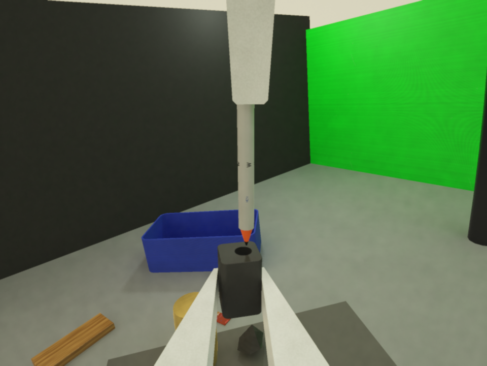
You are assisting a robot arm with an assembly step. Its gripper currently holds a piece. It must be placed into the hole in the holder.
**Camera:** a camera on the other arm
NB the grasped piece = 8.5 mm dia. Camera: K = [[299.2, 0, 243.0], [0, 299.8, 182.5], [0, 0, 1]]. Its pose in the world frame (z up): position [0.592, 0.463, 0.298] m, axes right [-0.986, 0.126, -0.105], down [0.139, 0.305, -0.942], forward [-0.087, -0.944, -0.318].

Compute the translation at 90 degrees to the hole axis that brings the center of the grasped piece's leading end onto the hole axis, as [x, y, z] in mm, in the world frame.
[2.1, 2.0, 0.2]
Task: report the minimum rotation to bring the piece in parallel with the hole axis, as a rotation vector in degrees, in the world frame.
[0, 0, 0]
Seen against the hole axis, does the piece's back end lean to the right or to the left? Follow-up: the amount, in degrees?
0°
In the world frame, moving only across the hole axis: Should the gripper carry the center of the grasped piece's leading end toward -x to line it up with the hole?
no
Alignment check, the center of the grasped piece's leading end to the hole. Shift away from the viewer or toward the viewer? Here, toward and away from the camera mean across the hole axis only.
toward
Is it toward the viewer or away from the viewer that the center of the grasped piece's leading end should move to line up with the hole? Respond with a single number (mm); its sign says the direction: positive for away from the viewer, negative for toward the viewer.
-2
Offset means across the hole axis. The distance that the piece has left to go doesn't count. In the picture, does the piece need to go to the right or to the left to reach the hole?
It needs to go to the left.
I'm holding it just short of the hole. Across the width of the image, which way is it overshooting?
To the right.
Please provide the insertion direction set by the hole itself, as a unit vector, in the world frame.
[0.10, 0.02, -0.99]
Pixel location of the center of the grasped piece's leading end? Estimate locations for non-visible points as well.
(246, 245)
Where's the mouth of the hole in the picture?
(243, 251)
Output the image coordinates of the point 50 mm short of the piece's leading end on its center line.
(245, 158)
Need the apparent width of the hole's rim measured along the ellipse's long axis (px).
17 px
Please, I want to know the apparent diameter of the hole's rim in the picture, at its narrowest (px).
9 px
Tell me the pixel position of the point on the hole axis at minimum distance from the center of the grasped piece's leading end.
(243, 247)
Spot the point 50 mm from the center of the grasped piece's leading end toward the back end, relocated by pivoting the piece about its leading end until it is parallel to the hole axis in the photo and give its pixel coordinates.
(246, 158)
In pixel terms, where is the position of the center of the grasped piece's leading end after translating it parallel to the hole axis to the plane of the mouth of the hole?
(246, 249)
